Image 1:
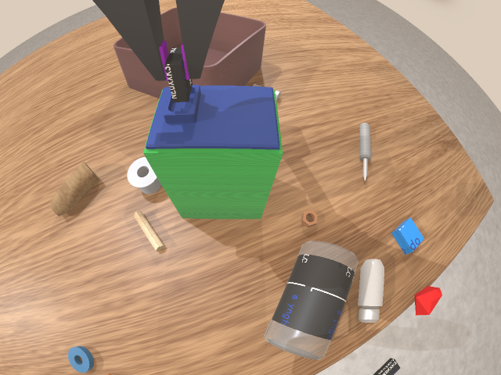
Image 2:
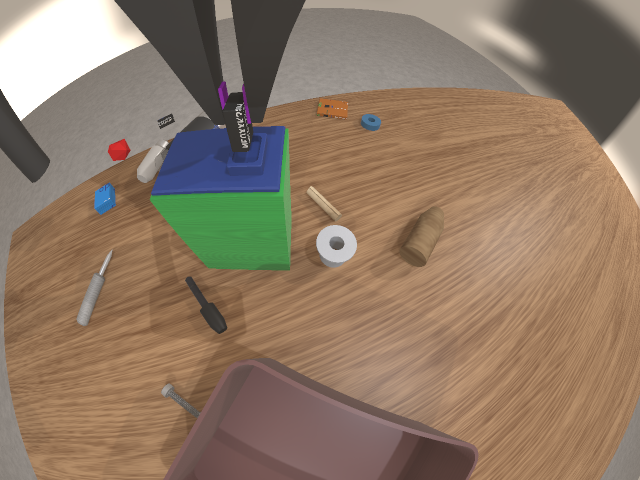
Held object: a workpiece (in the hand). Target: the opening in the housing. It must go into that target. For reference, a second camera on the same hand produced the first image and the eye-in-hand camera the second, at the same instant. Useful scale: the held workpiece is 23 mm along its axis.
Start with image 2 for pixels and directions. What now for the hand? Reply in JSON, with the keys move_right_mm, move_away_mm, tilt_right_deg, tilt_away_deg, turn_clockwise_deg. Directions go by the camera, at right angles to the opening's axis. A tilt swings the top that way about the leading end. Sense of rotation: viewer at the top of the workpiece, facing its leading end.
{"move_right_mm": 1.2, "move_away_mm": -0.6, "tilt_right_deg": 0, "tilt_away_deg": 0, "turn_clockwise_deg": 0}
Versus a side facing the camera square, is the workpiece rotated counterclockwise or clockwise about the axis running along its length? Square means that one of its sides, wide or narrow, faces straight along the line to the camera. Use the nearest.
Clockwise
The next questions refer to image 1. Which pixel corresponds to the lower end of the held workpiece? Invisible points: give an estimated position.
[183, 92]
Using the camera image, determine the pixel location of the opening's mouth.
[182, 98]
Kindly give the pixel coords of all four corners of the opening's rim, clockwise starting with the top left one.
[174, 87], [196, 86], [191, 111], [167, 111]
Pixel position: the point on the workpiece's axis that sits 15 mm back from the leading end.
[178, 68]
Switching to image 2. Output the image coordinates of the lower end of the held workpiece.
[243, 141]
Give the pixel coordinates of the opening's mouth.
[247, 148]
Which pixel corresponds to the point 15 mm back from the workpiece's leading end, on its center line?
[238, 115]
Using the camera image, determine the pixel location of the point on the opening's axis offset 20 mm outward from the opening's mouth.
[240, 114]
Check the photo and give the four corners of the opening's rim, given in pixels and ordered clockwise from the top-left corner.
[238, 135], [262, 135], [257, 162], [230, 163]
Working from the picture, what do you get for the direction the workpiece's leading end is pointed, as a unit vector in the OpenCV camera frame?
[-0.07, 0.44, 0.90]
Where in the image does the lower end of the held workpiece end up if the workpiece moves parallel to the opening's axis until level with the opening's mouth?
[244, 148]
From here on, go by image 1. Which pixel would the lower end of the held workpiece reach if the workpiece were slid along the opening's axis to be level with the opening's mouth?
[184, 98]
